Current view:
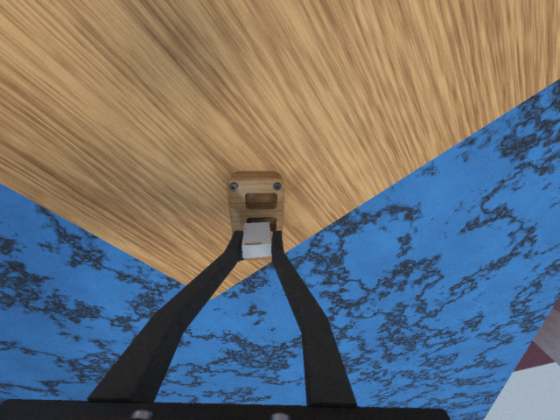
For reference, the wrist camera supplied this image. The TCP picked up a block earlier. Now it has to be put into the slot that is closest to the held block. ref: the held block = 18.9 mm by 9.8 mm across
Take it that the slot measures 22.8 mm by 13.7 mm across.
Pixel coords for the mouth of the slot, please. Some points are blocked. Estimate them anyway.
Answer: (261, 224)

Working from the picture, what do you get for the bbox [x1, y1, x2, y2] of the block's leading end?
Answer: [244, 221, 269, 234]

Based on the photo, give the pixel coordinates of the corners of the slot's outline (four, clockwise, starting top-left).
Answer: (246, 217), (276, 216), (276, 231), (247, 231)

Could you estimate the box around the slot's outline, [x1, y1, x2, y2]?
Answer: [246, 216, 276, 231]

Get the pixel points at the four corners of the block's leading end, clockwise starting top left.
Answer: (244, 223), (269, 221), (269, 232), (245, 234)

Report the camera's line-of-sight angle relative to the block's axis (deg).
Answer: 29 degrees

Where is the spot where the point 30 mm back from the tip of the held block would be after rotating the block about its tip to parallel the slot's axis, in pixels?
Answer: (256, 256)

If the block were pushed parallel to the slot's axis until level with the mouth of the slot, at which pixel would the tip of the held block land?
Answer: (257, 227)

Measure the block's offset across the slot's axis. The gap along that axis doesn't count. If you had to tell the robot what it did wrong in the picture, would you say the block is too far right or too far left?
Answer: I'd say it's too far left.

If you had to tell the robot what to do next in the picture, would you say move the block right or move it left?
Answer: I'd say move it right.

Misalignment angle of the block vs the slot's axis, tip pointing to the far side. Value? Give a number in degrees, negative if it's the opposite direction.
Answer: +9

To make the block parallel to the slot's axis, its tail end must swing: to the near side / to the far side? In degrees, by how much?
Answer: far side, 9 degrees
